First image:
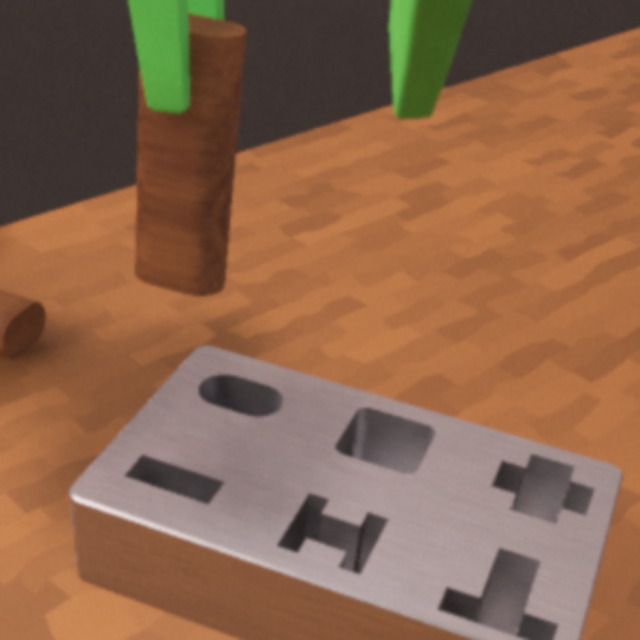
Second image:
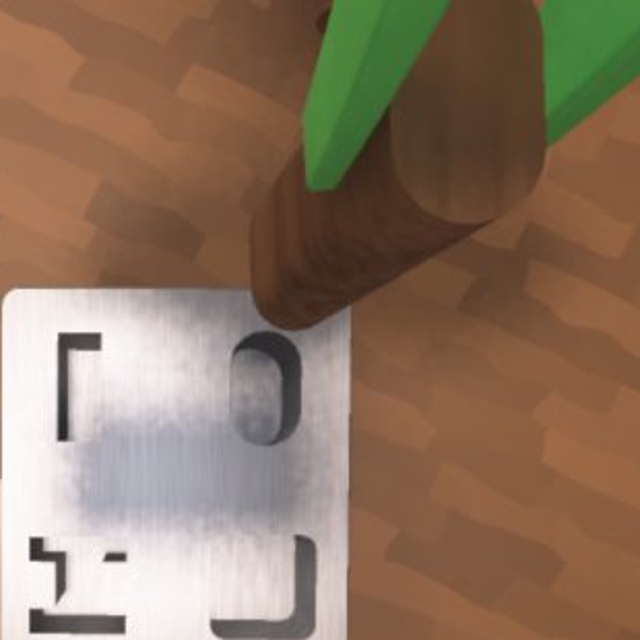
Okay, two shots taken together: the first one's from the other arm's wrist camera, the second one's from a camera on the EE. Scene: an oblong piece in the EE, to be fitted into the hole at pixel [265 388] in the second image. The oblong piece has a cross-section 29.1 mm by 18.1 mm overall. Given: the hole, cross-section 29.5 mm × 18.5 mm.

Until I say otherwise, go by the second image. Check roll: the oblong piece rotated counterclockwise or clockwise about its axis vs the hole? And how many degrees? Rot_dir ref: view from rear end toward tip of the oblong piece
3° counterclockwise

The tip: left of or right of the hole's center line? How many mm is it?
0.2 mm left

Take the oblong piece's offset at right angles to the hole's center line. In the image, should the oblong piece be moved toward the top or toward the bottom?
Bottom

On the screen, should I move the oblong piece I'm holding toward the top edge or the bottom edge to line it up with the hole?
bottom
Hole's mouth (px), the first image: (240, 395)
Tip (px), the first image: (179, 278)
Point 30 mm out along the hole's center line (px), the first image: (244, 317)
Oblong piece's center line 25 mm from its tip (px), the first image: (183, 201)
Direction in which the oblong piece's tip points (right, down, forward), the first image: [-0.11, 0.78, 0.62]
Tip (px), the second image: (293, 260)
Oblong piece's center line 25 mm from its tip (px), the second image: (330, 224)
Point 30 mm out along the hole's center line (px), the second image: (286, 373)
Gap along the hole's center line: 37.7 mm
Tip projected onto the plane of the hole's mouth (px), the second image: (264, 301)
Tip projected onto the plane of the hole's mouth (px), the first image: (180, 377)
